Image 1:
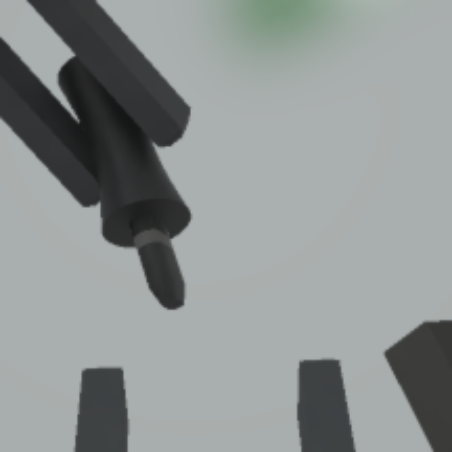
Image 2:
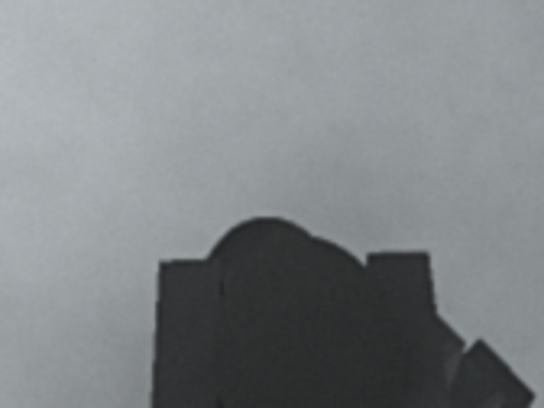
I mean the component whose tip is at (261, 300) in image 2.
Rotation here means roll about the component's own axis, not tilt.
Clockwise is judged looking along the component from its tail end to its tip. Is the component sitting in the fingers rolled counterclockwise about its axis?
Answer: yes
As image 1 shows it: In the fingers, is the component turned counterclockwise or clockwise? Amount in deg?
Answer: 10° clockwise
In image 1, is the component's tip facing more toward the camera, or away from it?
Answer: toward
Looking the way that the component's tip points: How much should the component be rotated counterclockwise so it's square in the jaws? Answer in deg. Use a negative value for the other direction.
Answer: -10
